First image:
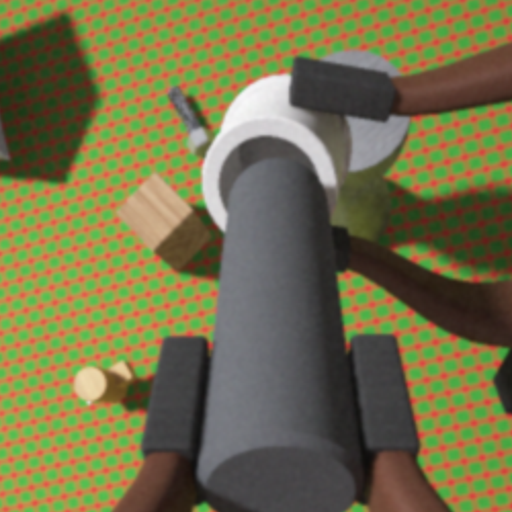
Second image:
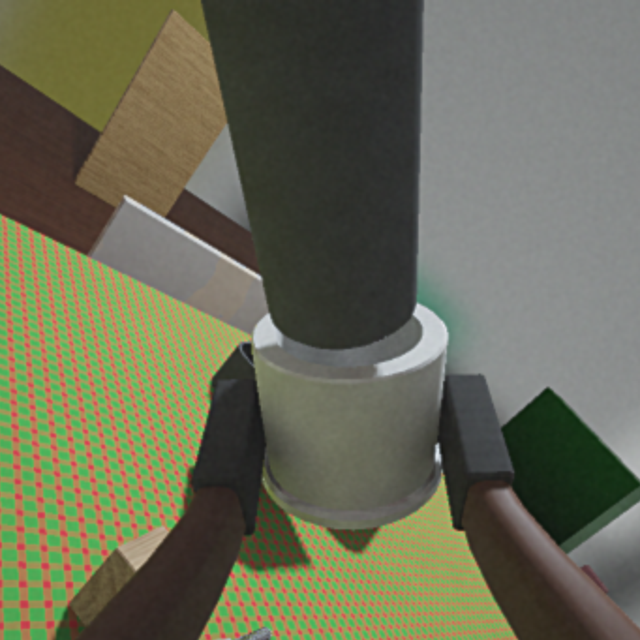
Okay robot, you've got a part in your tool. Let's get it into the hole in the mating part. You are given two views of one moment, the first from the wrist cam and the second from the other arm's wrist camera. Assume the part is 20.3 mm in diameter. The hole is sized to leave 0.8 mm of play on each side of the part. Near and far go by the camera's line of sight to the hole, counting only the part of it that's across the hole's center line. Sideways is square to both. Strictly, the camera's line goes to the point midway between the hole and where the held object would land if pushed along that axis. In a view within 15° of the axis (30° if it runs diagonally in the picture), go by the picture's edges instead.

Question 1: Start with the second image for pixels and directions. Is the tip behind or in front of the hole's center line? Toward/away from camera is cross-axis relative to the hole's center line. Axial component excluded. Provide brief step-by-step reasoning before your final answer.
The second image: tip at [343, 309], hole at [349, 329]
The first image: tip at [278, 205], hole at [269, 190]
Let g be the gap along the axis, d the offset away from the second image's camera, and s the offset to the right in the second image
s ≈ -0.8 mm
In the second image it looks 2.8 mm out along the axis: 0.9 g + 0.44 d = 2.8
In the first image it looks 2.8 mm across the axis (right is positive): -0.97 d - 0.24 s = 2.8
Solving: g = 4.4 mm, d = -2.7 mm
=> in front
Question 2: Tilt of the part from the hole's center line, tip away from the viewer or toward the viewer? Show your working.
If it were straight, the part would be seen about 66° from end-on
It's seen about 56° from end-on
Its back end leans 66 - 56 = 10° toward the viewer, so its tip points away from the viewer
=> away
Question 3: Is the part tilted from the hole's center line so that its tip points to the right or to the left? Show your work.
Tip at [343, 309]
30 mm back along its center line: [317, 46]
If it were straight, that would be at [335, 39]
The difference has a component of 16.7 px to the left
At about 9.92 px/mm, that's 16.7 / 9.92 = 1.7 mm
Its back end leans asin(1.7 / 30) = 3° that way, so its tip points to the right
=> right
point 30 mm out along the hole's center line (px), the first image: [241, 257]
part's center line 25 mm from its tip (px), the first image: [278, 274]
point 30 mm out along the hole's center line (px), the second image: [343, 88]
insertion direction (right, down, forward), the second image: [0.02, 0.79, 0.61]
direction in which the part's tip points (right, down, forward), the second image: [0.07, 0.68, 0.73]
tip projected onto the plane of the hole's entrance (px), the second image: [344, 337]
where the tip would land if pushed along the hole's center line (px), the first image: [281, 196]
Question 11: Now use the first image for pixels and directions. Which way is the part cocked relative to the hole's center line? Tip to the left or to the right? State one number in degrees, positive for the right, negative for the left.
-10
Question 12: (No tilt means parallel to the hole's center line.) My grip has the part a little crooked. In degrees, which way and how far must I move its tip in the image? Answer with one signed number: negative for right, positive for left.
-10°
